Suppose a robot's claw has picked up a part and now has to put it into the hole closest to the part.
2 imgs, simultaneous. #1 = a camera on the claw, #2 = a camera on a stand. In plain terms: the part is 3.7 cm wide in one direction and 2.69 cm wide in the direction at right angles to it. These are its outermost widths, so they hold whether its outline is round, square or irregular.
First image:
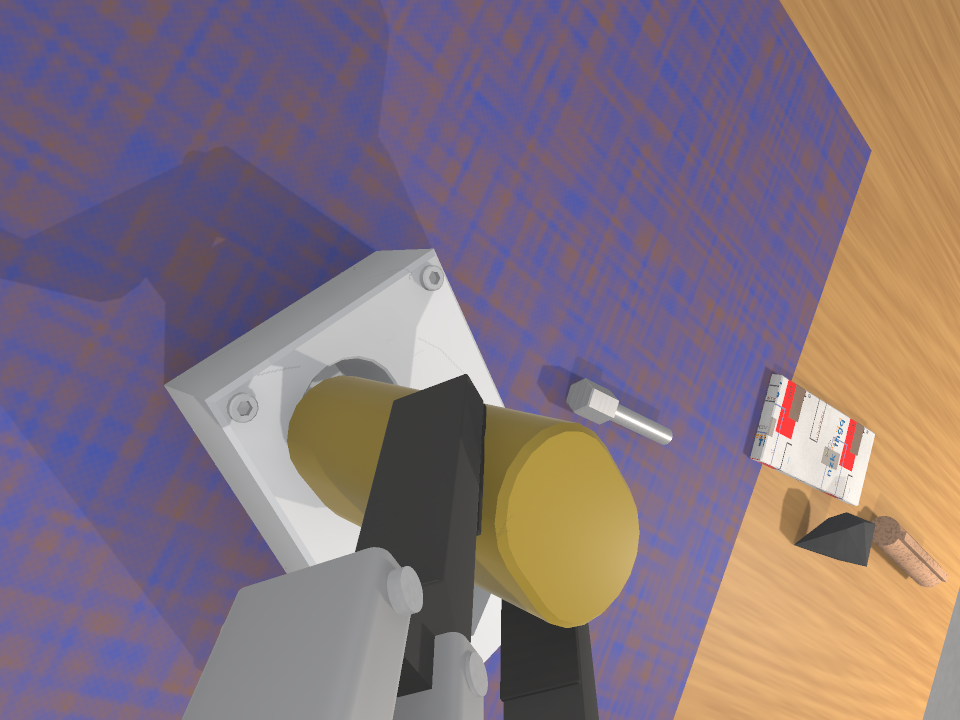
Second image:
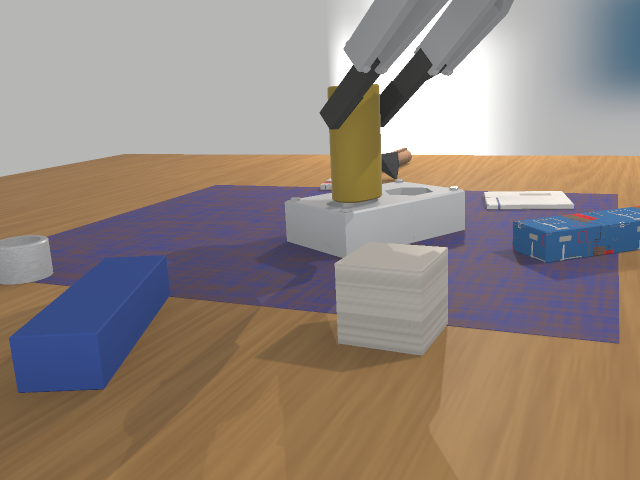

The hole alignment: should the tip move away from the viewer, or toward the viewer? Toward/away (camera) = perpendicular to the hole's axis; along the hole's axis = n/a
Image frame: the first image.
away
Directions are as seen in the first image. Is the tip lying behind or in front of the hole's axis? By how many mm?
in front, 3.5 mm
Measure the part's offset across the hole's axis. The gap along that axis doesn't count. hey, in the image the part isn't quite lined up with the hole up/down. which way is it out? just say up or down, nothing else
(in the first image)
down
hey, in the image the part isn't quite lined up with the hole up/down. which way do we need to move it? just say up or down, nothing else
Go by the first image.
up
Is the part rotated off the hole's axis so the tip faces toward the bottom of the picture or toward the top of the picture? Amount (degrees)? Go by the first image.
0 deg
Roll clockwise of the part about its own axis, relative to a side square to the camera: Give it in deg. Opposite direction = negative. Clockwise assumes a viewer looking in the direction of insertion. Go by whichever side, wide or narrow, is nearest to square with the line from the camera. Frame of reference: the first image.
28
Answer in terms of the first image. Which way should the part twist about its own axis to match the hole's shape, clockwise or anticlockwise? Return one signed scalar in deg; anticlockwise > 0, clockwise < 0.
-8
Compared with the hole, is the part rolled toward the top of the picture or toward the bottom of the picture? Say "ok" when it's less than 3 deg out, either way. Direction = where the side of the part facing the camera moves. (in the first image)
down
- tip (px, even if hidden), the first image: (350, 447)
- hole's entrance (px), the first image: (362, 431)
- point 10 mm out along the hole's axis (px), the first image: (384, 438)
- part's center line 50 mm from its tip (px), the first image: (483, 494)
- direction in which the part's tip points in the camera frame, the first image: [-0.62, -0.09, 0.78]
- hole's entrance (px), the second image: (352, 201)
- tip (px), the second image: (357, 198)
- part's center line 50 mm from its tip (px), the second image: (354, 123)
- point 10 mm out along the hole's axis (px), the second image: (351, 187)
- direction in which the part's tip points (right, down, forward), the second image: [0.05, 0.97, 0.24]
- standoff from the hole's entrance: 3.1 mm
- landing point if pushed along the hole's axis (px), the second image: (357, 202)
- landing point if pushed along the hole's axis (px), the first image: (344, 445)
